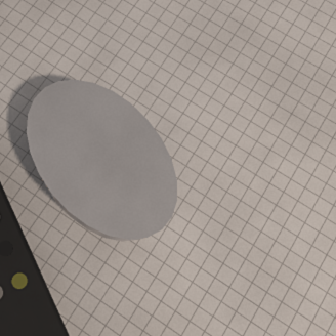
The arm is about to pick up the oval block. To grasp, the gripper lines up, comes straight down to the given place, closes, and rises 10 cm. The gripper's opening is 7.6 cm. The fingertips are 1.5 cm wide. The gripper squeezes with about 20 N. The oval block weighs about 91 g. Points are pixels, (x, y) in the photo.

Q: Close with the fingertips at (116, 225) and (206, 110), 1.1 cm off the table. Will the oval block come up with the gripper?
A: No
